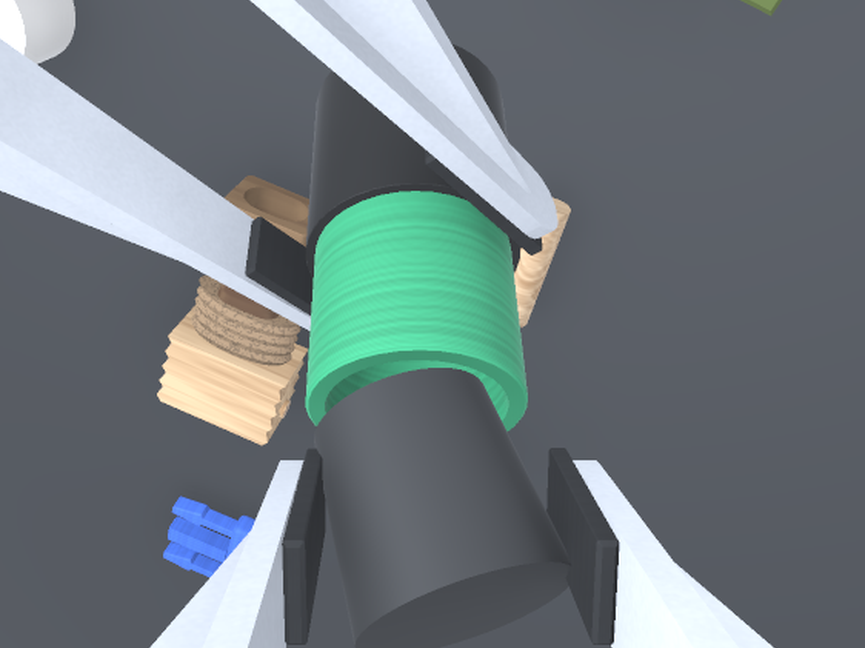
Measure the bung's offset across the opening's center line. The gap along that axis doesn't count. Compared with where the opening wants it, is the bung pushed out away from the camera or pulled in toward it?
Pulled in

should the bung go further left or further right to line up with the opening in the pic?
further right

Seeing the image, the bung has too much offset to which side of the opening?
The left

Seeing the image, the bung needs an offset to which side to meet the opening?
The right

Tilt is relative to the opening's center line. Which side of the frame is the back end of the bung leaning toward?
Right

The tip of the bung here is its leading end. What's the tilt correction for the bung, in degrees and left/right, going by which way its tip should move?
16° right

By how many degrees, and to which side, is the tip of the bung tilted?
16° to the left
